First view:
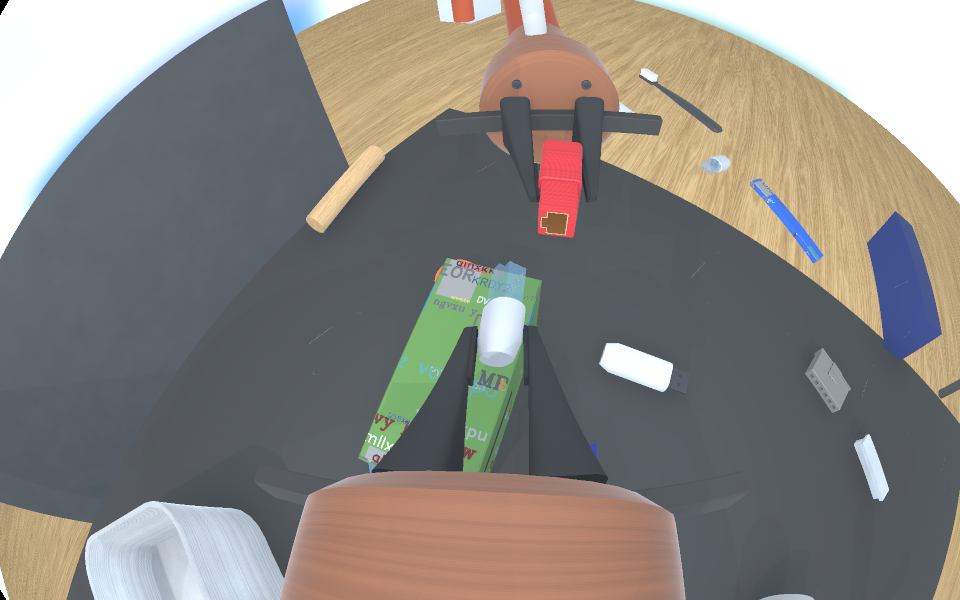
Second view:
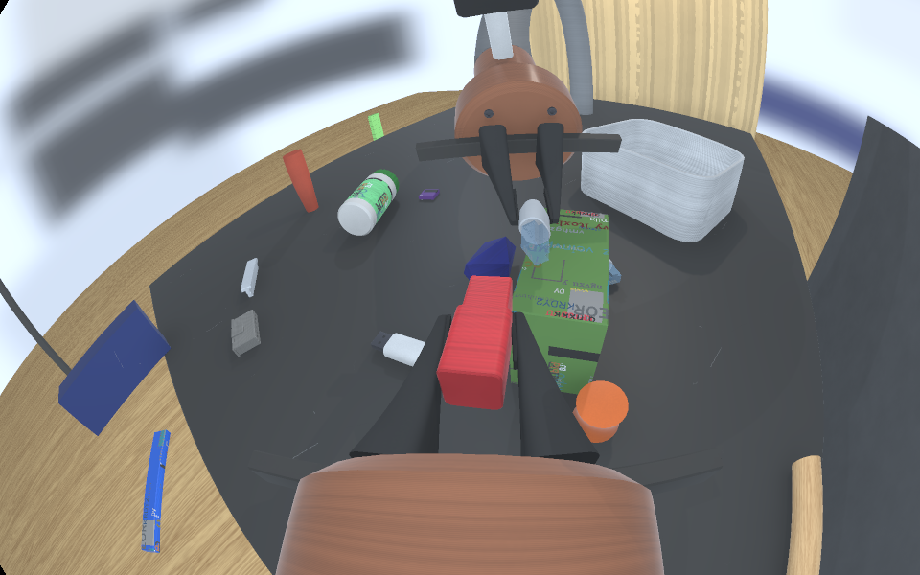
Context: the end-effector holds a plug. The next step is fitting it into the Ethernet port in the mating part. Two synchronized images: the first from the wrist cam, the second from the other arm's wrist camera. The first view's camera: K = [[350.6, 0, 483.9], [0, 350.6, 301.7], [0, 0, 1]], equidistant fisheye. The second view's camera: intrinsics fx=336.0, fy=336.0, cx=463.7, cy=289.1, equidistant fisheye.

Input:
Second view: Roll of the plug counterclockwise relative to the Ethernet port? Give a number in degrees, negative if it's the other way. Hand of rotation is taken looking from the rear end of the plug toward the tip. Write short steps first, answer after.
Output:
Across its tip, its midline runs from [526, 258] to [544, 250]
Matched to the Ethernet port, that would run from [524, 254] to [545, 254]
So it's rolled about 31° clockwise
So: -31
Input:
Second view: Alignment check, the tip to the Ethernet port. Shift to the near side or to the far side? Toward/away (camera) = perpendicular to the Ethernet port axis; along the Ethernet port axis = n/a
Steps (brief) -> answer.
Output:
The second view: tip at [535, 254], Ethernet port at [492, 293]
The first view: tip at [509, 272], Ethernet port at [556, 223]
Let g be the gap along the axis, d the offset away from the second view's camera, and s the offset to the right in the second view
s ≈ 14.5 mm
In the second view it looks 19.1 mm out along the axis: 0.66 g - 0.75 d + 0.07 s = 19.1
In the first view it looks 18.6 mm out along the axis: 0.77 g + 0.63 d + 0.07 s = 18.6
Solving: g = 24.7 mm, d = -2.3 mm
So: Far side
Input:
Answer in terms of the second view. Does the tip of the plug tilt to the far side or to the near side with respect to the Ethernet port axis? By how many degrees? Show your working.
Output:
Tip at [535, 254]
30 mm back along its center line: [534, 213]
If it were straight, that would be at [536, 219]
The difference has a component of 6.4 px to the near side
At about 1.83 px/mm, that's 6.4 / 1.83 = 3.5 mm
Its rear end leans asin(3.5 / 30) = 7° that way, so its tip points to the far side
So: Far side, 7°
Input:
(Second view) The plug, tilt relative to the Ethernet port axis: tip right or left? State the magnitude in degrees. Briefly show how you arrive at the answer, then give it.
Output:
Tip at [535, 254]
30 mm back along its center line: [534, 213]
If it were straight, that would be at [536, 219]
The difference has a component of 3.0 px left
At about 2.07 px/mm, that's 3.0 / 2.07 = 1.4 mm
Its rear end leans asin(1.4 / 30) = 3° that way, so its tip points right
So: Right, 3°
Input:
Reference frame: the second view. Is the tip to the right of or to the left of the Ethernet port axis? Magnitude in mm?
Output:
Right, 14.5 mm
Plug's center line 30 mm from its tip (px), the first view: [497, 349]
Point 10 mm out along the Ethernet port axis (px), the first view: [554, 244]
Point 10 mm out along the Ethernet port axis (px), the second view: [495, 276]
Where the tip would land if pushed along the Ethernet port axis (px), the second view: [533, 293]
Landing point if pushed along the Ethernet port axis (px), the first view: [519, 218]
